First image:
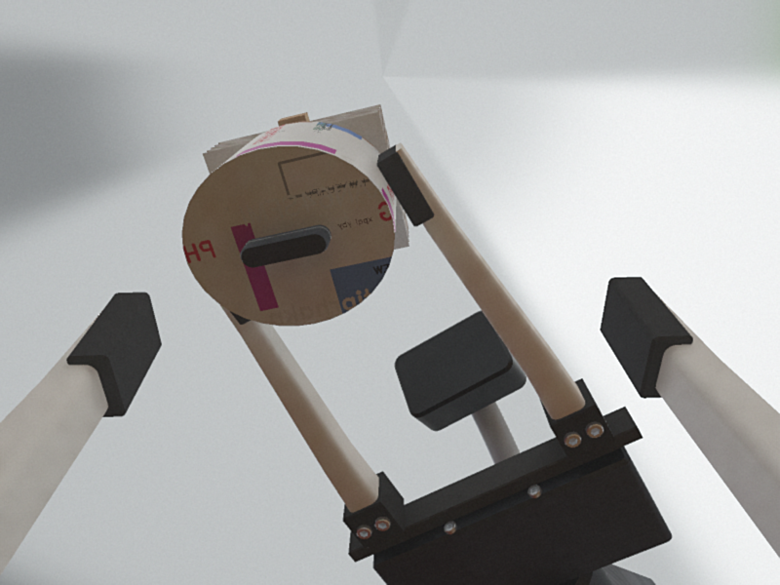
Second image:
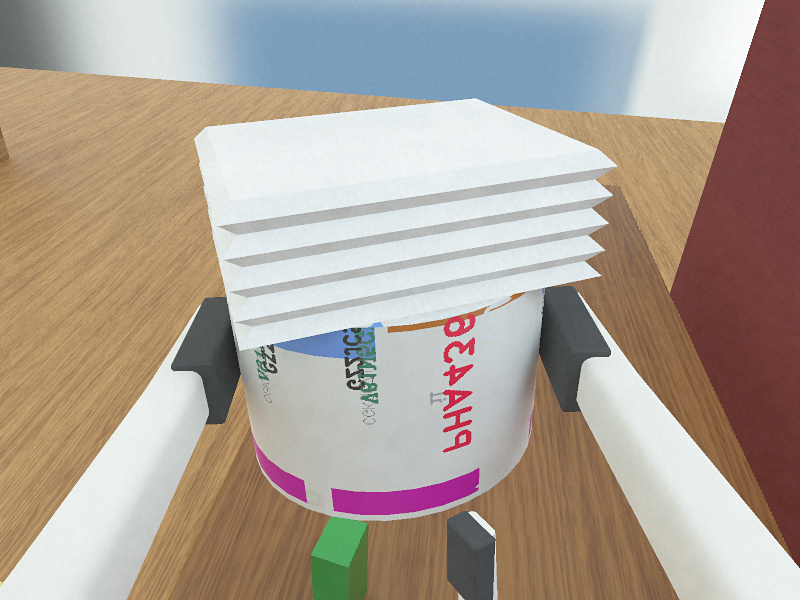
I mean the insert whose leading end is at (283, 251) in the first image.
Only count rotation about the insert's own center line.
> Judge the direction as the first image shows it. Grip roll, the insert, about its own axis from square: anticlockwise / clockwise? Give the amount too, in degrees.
18° clockwise

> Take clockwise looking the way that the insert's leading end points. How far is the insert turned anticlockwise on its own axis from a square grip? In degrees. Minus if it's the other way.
+18

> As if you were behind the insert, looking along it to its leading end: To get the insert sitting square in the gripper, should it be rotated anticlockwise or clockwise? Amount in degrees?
18° clockwise

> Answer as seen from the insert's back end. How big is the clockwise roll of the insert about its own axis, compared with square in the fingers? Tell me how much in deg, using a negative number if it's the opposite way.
-18
